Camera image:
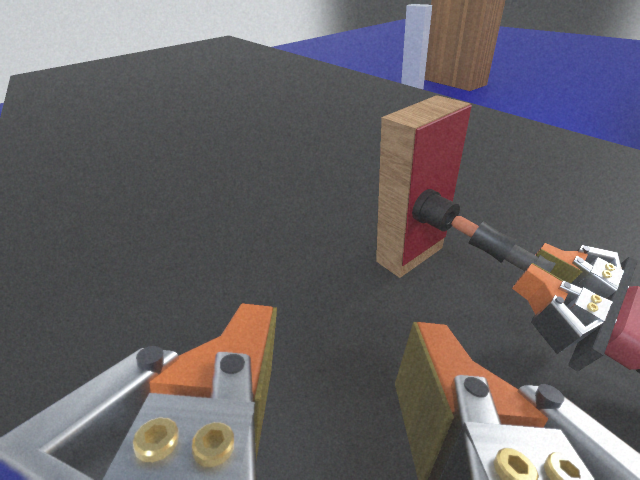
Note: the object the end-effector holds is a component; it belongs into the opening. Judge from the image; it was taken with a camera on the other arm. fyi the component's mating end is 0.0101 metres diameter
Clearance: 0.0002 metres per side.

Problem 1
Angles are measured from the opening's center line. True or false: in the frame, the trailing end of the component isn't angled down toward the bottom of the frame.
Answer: False
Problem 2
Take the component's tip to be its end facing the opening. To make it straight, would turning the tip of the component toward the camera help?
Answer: No
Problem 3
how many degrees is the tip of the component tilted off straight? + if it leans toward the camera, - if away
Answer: +15°
